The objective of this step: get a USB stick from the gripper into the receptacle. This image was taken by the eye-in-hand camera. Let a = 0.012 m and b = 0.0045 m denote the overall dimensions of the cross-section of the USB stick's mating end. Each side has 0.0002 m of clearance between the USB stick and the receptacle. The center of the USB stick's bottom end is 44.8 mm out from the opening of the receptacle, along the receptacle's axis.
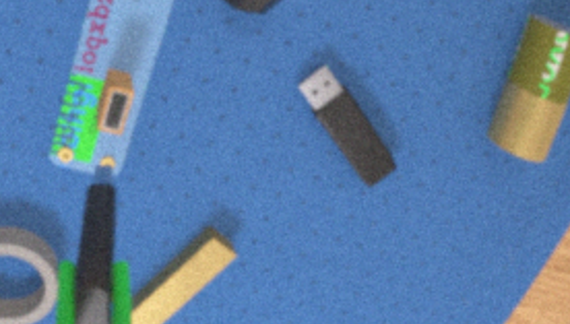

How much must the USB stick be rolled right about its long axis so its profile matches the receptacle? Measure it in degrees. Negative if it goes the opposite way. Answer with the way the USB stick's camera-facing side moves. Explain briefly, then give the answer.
Across its tip, its midline runs from (95, 184) to (112, 184)
Matched to the receptacle, that would run from (95, 182) to (112, 186)
So it's rolled about 15° left
Answer: 15
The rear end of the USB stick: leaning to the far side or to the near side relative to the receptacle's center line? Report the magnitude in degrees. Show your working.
Tip at (104, 184)
50 mm back along its center line: (91, 306)
If it were straight, that would be at (112, 301)
The difference has a component of 4.3 px to the far side
At about 3.78 px/mm, that's 4.3 / 3.78 = 1.1 mm
Its rear end leans asin(1.1 / 50) = 1° that way, so its tip points to the near side
Answer: Far side, 1 degree
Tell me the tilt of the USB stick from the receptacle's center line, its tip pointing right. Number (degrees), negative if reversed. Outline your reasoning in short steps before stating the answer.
Tip at (104, 184)
50 mm back along its center line: (91, 306)
If it were straight, that would be at (112, 301)
The difference has a component of 21.0 px left
At about 4.84 px/mm, that's 21.0 / 4.84 = 4.3 mm
Its rear end leans asin(4.3 / 50) = 5° that way, so its tip points right
Answer: 5
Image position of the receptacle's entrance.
(115, 111)
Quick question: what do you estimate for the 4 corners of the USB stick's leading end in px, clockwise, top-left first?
(95, 164), (112, 164), (112, 203), (95, 203)
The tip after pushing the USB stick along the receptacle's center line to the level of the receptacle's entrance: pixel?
(99, 117)
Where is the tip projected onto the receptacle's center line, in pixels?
(124, 177)
